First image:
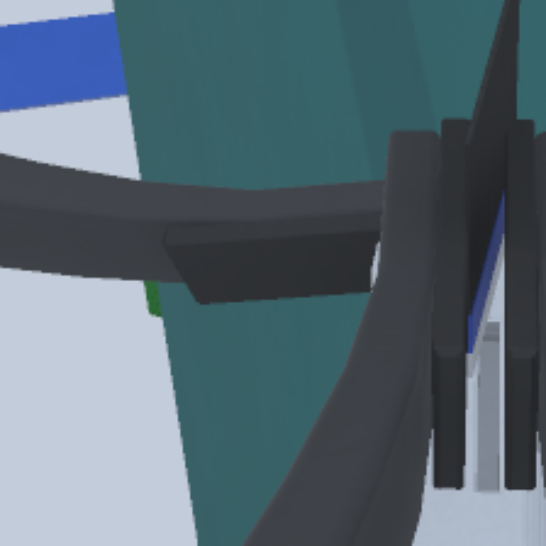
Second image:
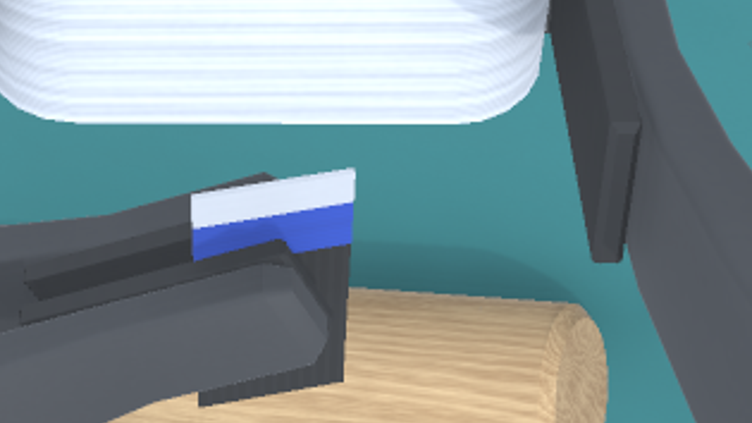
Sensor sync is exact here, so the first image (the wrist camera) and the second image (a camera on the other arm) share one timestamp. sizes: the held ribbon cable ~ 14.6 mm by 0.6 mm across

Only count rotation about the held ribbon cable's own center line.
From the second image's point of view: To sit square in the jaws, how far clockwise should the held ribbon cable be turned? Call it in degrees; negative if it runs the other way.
+12.5

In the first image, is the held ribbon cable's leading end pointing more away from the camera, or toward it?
Away

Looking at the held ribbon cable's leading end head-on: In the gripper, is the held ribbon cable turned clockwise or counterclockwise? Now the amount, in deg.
12.5 deg counterclockwise
